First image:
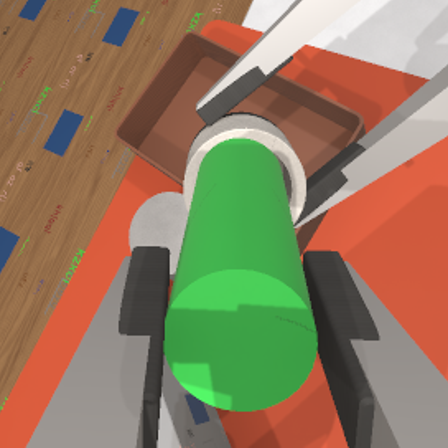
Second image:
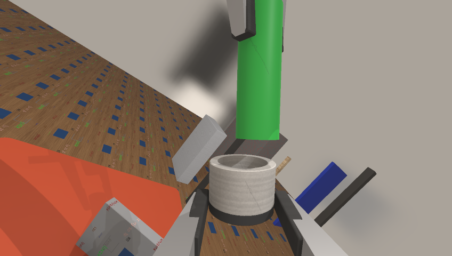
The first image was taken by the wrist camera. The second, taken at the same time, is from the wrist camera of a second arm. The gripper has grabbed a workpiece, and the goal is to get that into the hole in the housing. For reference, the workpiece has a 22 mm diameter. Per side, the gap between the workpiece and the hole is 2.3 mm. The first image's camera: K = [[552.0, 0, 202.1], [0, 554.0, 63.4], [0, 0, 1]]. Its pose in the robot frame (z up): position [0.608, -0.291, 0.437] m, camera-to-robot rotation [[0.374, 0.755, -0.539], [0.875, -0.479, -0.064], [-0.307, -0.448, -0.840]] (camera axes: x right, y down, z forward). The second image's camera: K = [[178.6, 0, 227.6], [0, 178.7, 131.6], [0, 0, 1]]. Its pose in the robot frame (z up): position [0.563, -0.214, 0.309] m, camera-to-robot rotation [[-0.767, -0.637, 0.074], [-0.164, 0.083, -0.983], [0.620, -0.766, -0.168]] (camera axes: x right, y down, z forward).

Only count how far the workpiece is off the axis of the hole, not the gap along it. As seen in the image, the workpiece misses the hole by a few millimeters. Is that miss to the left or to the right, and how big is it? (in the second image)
To the right, 7.2 mm
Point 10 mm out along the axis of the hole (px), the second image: [243, 142]
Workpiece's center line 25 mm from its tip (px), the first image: [239, 220]
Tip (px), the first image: [239, 179]
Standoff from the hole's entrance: 12.6 mm
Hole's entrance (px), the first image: [244, 189]
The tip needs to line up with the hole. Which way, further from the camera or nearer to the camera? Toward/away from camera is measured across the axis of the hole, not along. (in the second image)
Further
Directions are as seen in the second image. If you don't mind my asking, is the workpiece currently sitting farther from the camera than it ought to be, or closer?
closer
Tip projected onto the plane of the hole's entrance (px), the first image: [237, 165]
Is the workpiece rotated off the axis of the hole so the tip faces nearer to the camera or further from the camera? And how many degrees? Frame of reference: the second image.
4° nearer
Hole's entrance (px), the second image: [242, 160]
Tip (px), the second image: [256, 138]
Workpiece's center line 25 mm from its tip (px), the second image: [258, 89]
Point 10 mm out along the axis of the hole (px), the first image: [247, 202]
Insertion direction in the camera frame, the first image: [0.02, -0.10, 0.99]
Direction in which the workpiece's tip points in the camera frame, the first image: [0.07, -0.15, 0.99]
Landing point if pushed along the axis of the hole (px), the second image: [255, 162]
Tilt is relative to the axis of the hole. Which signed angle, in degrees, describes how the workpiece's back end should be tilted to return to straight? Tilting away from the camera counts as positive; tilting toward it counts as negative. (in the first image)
-2°
